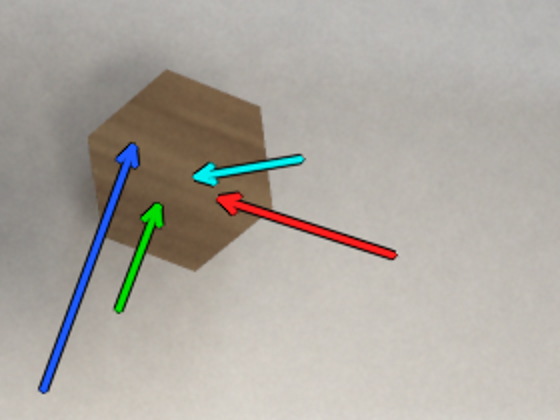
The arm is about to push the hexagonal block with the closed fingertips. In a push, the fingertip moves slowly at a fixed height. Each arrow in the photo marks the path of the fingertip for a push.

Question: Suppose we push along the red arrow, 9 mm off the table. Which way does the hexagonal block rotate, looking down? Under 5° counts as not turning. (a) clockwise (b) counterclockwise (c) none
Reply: c

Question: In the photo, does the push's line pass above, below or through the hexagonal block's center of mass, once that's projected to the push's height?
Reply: Through it

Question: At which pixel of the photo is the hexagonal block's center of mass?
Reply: (172, 178)

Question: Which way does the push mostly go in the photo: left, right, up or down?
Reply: left

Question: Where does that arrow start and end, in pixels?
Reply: From (393, 255) to (220, 199)
